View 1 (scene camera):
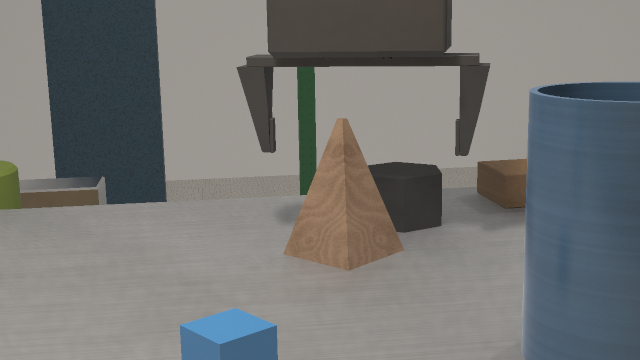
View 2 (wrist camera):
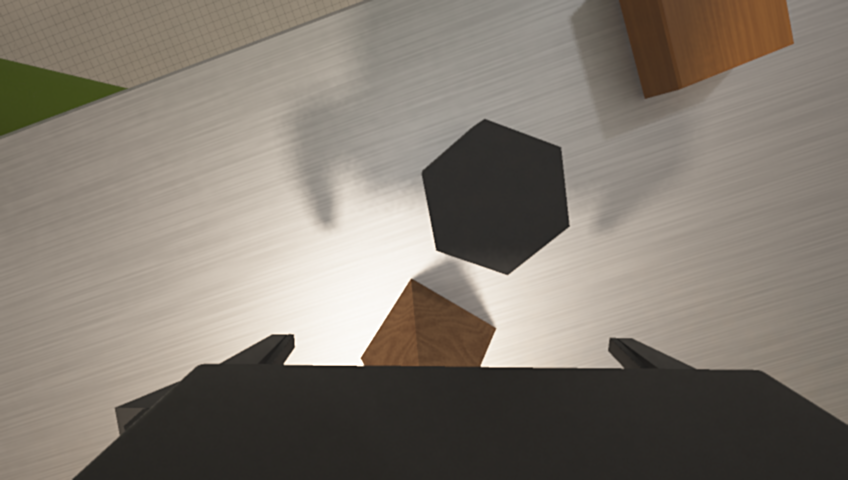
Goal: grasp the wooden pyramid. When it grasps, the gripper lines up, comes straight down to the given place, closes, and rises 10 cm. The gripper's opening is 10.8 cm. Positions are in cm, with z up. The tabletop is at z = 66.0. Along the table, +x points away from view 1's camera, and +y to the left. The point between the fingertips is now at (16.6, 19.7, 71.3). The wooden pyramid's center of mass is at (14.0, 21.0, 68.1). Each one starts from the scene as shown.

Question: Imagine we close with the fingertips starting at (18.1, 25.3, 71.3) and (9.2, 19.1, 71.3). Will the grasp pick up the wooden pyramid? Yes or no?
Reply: No

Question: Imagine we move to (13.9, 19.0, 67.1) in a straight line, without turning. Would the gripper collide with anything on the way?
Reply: Yes

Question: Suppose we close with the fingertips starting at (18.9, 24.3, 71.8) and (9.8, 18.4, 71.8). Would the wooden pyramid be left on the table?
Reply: No.
